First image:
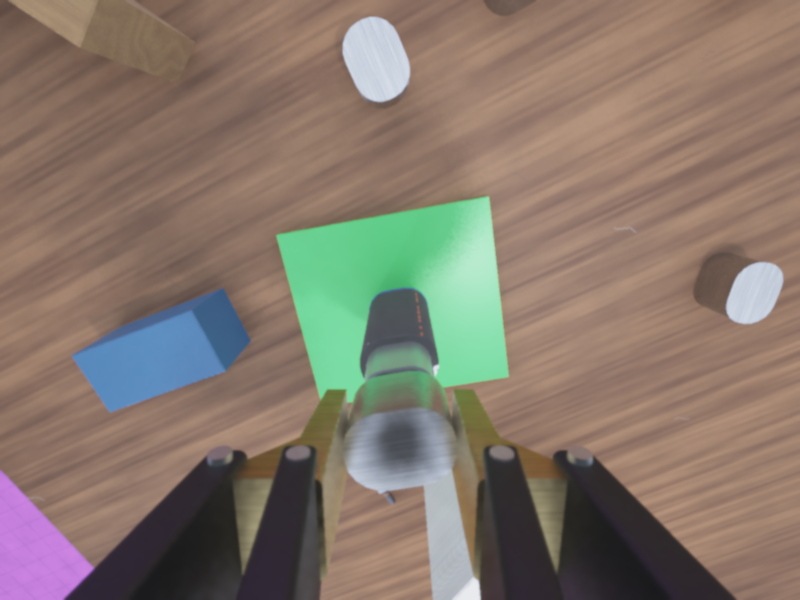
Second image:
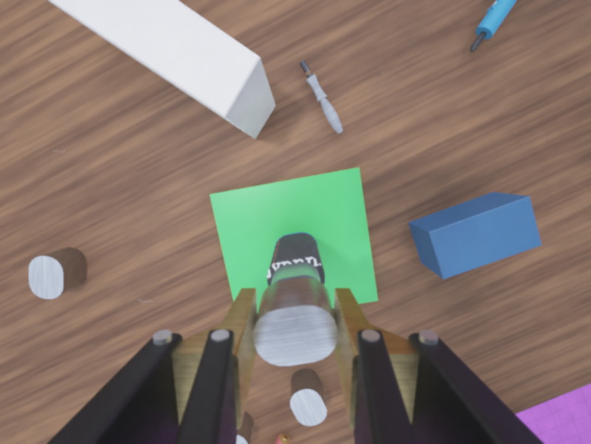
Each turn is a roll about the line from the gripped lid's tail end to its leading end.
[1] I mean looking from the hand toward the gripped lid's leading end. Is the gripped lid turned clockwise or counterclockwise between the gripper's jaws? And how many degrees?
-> 10° counterclockwise

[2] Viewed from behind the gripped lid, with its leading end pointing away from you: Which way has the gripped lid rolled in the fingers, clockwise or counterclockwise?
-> Counterclockwise

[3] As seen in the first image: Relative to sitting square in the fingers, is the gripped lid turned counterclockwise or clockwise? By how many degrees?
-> 10° counterclockwise

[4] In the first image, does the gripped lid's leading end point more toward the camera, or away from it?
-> Away

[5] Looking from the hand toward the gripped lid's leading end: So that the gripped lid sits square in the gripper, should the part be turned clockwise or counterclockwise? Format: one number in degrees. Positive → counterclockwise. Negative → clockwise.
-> -10
